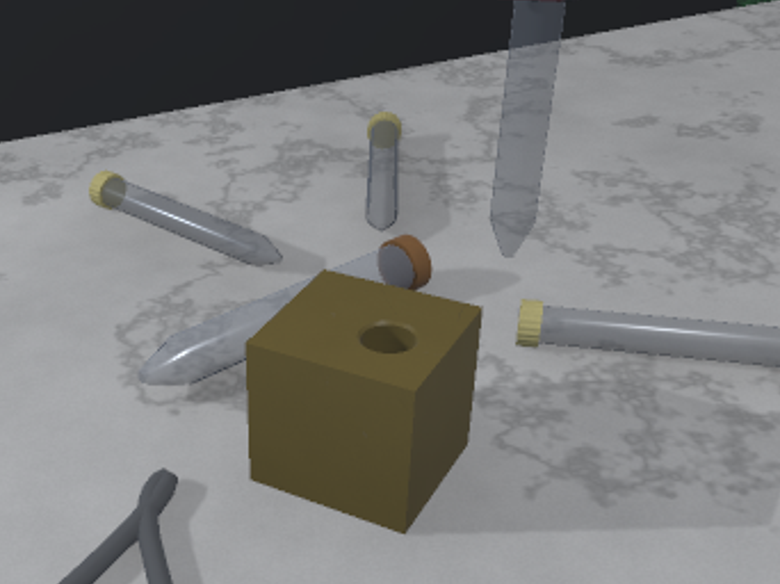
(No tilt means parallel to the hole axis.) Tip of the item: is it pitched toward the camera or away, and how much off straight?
Toward, 3°
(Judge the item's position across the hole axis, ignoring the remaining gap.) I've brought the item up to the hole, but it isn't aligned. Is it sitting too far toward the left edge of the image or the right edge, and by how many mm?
The right edge, 23.9 mm
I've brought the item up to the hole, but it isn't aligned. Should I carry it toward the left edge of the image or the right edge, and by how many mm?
The left edge, 23.9 mm
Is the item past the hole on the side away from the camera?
Yes
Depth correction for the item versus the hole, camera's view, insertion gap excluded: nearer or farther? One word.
nearer
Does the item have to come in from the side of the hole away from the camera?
Yes
